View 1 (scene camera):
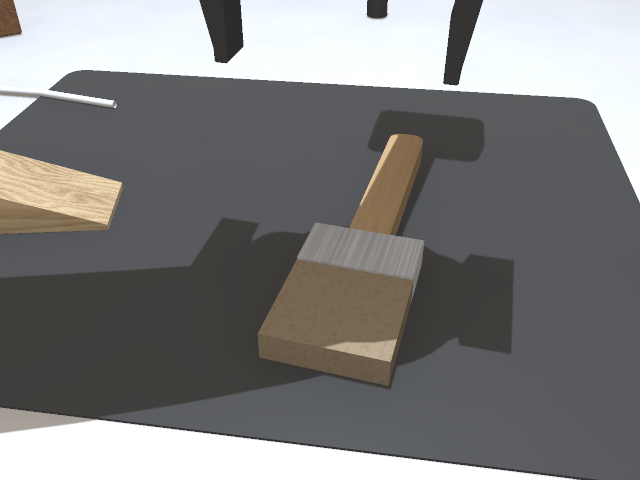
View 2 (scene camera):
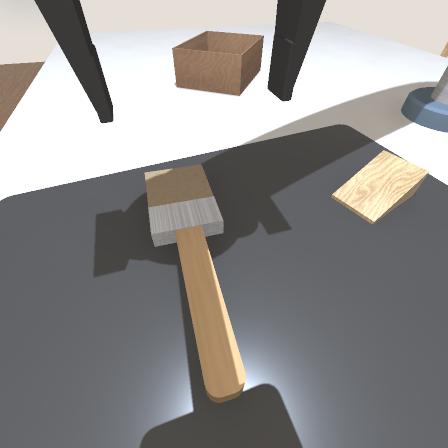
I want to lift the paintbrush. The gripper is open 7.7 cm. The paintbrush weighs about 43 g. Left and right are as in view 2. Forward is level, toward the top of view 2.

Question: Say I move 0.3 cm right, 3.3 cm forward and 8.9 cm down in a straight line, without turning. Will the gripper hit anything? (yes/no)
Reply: yes
